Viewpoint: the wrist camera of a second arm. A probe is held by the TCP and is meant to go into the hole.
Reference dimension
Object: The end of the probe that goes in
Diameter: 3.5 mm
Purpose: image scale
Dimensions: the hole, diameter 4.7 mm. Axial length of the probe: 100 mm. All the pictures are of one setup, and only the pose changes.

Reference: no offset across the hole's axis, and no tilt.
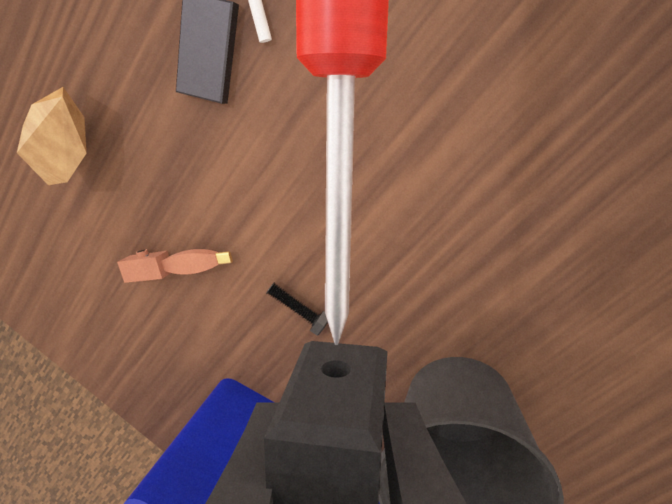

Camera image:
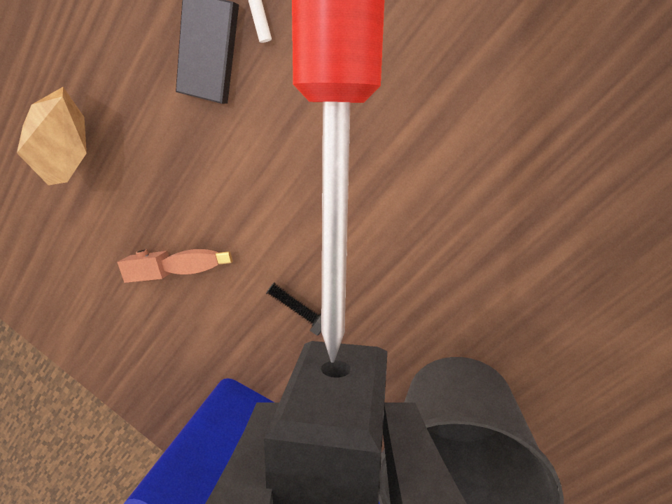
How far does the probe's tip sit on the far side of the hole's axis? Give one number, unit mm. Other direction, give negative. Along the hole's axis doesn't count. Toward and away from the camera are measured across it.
0.0
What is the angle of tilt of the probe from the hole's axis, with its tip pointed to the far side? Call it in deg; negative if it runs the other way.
0
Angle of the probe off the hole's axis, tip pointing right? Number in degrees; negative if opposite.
0
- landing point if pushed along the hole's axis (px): (332, 368)

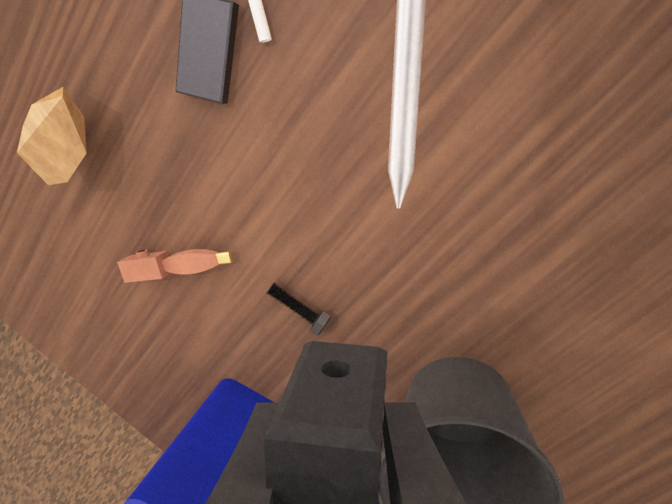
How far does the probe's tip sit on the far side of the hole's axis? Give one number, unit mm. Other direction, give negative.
3.0
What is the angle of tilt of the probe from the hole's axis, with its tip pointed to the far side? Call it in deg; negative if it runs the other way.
1
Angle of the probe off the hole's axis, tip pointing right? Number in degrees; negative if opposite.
0
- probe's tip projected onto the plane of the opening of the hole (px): (389, 361)

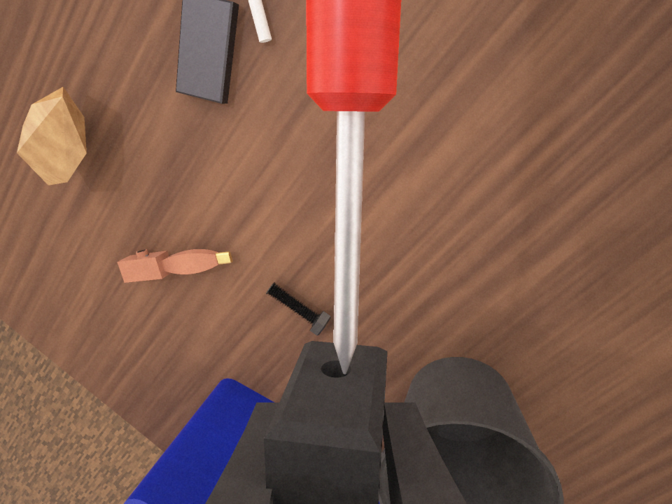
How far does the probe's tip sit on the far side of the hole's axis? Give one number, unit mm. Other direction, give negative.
-1.3
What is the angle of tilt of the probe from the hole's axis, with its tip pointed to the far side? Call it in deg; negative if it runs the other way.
0
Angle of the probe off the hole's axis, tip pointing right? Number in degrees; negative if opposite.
0
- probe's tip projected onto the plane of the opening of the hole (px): (344, 373)

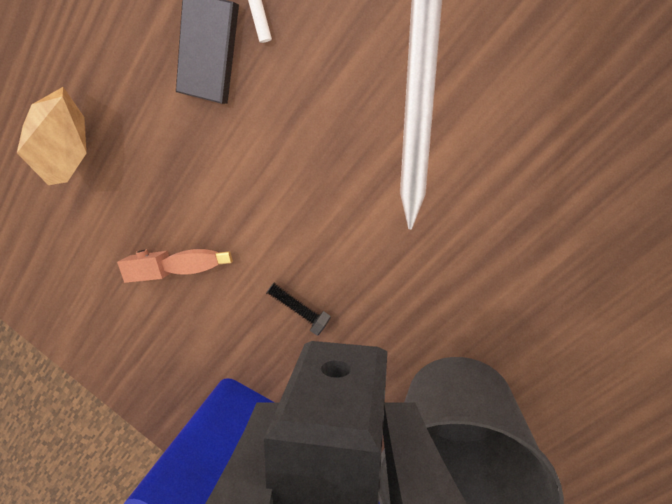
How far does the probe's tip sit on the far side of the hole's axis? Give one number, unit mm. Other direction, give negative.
3.1
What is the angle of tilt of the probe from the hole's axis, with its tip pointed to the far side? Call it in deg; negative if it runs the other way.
6
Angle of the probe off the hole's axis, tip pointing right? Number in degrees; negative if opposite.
0
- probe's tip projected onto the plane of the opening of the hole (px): (400, 362)

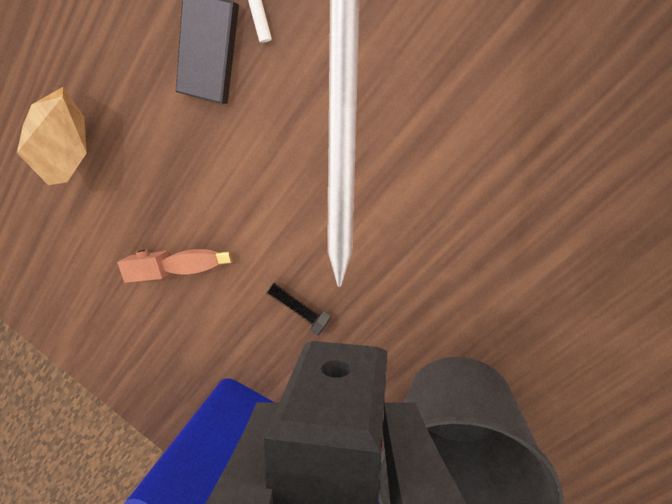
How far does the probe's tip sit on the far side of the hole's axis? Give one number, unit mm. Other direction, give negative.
-0.1
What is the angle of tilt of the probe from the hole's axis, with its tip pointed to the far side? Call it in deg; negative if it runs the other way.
0
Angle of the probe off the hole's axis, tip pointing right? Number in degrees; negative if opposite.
0
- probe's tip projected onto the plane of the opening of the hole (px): (337, 369)

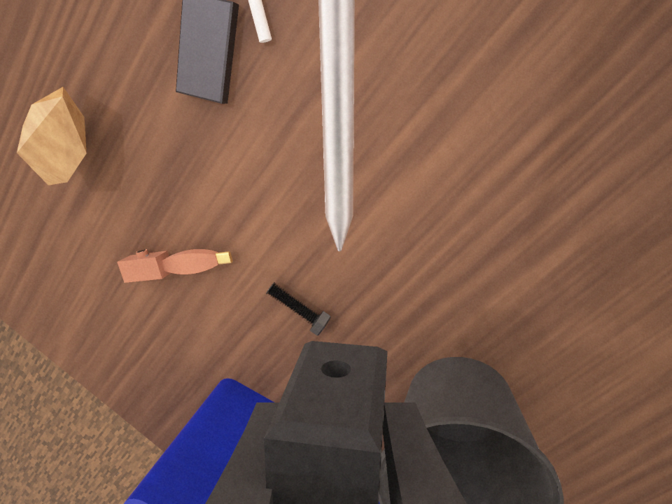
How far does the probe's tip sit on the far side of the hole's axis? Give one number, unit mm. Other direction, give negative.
-3.0
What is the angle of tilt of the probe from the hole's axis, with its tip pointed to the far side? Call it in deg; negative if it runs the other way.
15
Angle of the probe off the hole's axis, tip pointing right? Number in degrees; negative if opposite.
1
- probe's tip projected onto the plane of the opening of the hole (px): (337, 380)

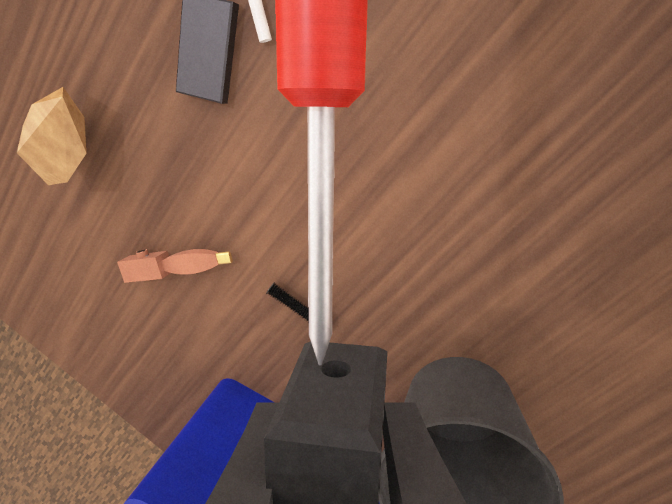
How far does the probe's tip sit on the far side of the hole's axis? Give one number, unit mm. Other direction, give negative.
0.2
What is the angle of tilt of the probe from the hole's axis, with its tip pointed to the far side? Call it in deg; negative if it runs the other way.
0
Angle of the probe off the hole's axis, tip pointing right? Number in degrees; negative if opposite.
0
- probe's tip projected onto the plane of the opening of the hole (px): (320, 367)
